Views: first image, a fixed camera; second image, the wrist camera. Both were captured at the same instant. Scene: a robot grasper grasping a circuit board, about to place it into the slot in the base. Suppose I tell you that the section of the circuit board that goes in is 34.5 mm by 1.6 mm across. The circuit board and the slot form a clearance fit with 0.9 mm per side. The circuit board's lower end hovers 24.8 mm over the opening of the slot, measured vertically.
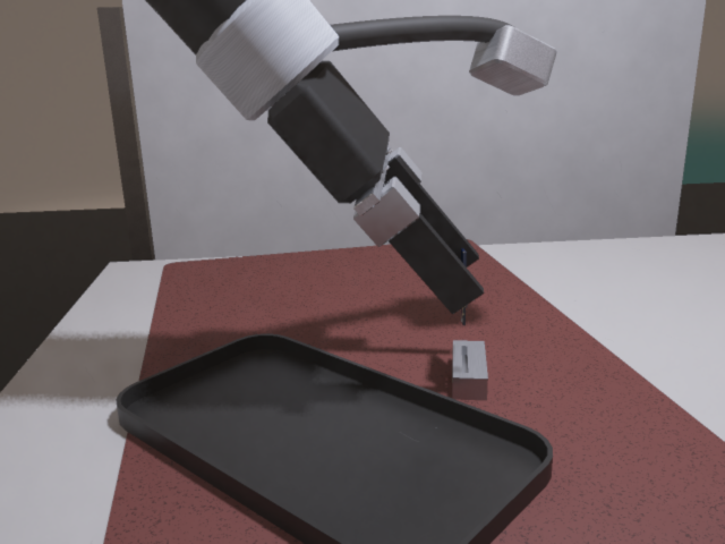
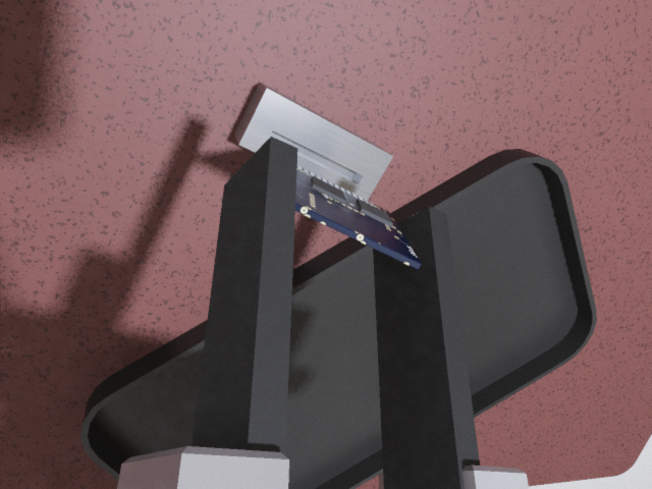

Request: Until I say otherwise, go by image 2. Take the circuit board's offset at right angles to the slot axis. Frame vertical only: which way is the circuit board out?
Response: Toward the bottom
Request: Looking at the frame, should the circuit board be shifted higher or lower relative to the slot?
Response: Higher
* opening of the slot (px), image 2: (317, 158)
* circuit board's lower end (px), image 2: (337, 188)
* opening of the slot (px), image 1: (464, 358)
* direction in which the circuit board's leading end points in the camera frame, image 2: [-0.05, -0.32, 0.94]
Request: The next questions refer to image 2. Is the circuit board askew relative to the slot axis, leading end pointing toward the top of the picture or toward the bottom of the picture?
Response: down
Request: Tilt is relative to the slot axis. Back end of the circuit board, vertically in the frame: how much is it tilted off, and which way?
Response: 6°, up
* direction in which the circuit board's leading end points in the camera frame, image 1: [0.00, 1.00, 0.10]
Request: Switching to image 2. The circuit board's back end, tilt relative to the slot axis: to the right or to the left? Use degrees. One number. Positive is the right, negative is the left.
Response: -12
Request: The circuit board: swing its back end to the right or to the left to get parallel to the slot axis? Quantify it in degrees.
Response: 12° right
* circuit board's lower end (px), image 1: (462, 321)
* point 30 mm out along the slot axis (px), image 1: (466, 312)
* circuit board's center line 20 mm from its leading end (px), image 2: (343, 206)
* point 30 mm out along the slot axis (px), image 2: (344, 188)
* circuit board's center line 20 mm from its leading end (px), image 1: (463, 287)
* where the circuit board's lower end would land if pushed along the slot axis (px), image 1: (461, 358)
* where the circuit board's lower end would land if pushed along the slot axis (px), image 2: (316, 163)
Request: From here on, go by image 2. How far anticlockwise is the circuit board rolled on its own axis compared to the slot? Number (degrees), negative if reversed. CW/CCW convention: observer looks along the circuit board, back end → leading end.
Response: 1
